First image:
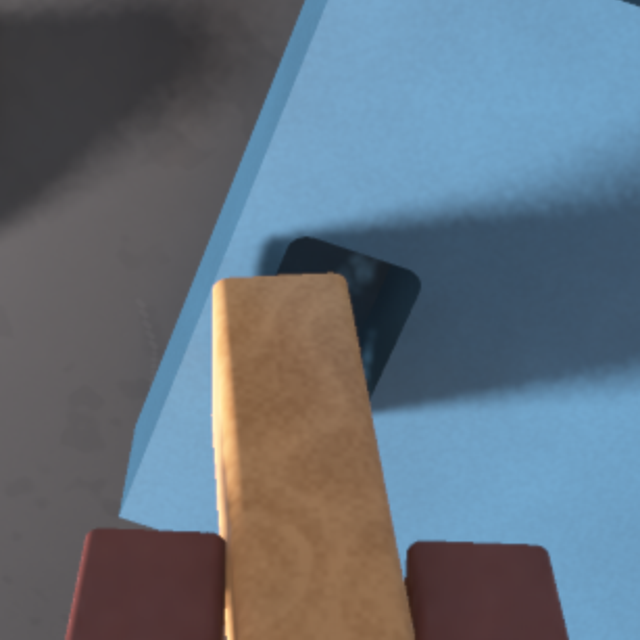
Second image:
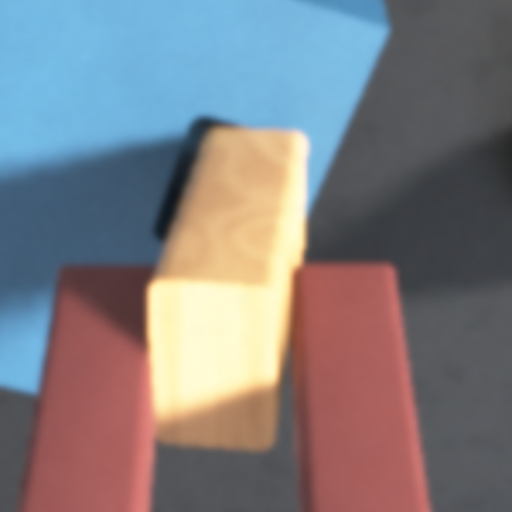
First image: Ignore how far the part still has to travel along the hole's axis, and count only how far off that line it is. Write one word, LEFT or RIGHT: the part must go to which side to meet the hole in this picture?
RIGHT
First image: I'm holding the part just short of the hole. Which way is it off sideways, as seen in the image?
Left.
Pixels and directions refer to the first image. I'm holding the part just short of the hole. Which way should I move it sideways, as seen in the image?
Right.
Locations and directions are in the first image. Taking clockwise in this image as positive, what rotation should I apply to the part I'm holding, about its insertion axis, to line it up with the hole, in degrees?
+18.6°
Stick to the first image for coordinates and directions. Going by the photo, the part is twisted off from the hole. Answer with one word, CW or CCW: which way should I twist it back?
CW
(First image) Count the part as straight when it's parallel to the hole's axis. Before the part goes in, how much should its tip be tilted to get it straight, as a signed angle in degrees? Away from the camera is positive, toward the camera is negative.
+9.1°
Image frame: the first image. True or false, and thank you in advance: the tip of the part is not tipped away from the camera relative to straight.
True
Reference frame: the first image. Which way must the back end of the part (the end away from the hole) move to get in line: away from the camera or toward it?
Toward it
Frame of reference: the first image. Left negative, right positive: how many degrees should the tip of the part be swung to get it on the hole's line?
7.2°
